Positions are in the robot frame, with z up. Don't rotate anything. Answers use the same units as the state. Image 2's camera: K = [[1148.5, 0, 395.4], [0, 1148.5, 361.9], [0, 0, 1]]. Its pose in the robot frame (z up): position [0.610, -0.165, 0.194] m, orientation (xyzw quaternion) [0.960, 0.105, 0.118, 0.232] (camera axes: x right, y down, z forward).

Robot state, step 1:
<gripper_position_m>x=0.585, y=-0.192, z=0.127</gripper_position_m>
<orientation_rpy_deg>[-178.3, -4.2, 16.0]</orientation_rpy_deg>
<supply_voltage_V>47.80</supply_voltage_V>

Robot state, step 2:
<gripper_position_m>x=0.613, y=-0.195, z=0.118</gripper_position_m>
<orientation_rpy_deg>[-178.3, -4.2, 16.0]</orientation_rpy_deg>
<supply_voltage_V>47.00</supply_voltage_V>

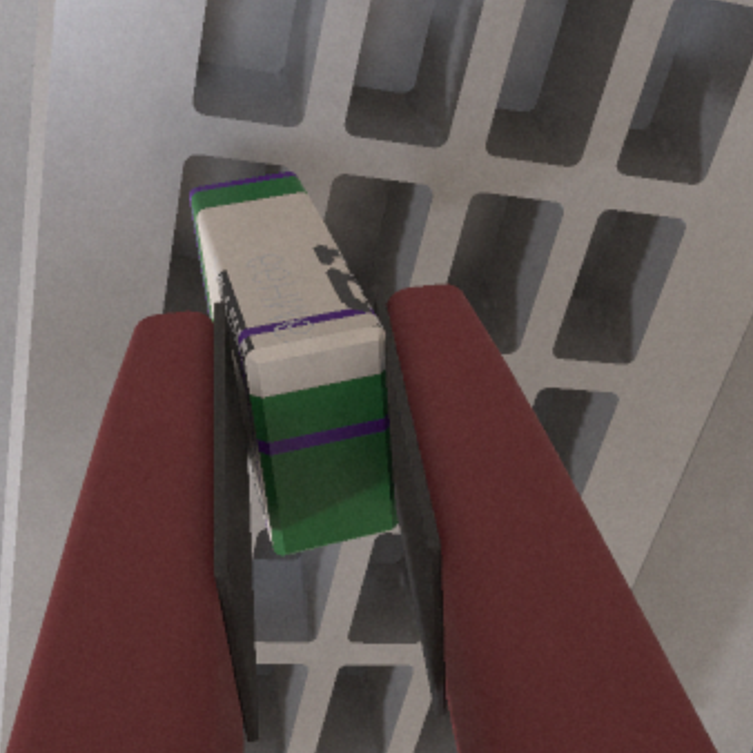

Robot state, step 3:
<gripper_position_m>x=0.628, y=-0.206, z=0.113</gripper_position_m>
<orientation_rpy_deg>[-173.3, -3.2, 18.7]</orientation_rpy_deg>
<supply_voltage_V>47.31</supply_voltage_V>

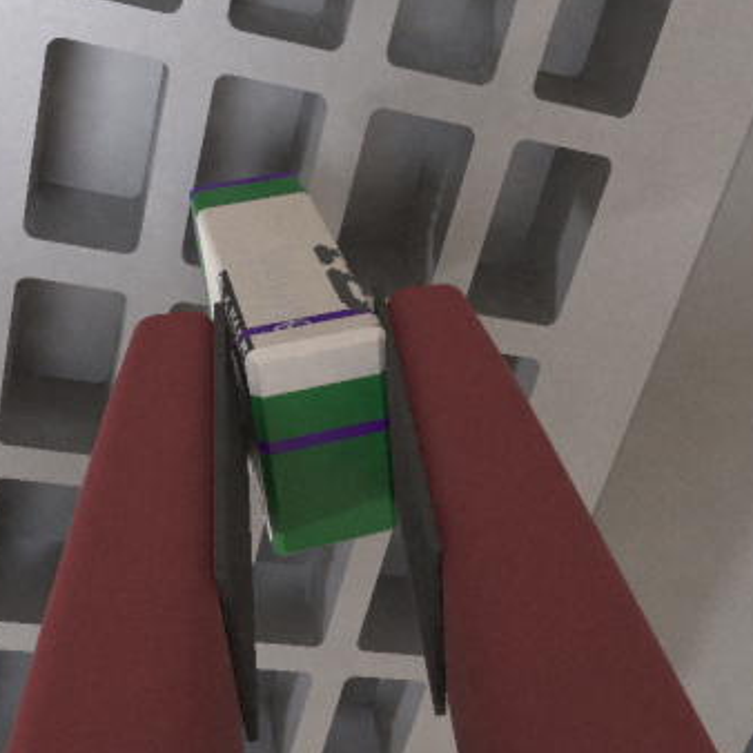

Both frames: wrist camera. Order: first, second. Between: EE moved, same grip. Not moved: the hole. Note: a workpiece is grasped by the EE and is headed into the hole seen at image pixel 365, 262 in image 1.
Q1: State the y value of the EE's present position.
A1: -0.206 m
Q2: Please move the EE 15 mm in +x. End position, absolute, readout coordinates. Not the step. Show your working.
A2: Now at x=0.628, y=-0.206, z=0.113
Move by x=0.015, y=0.000, z=0.000
x: 0.628 + 0.015 = 0.643
y: -0.206 + 0.000 = -0.206
z: 0.113 + 0.000 = 0.113
=> x=0.643, y=-0.206, z=0.113
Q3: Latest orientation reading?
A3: [-173.3, -3.2, 18.7]
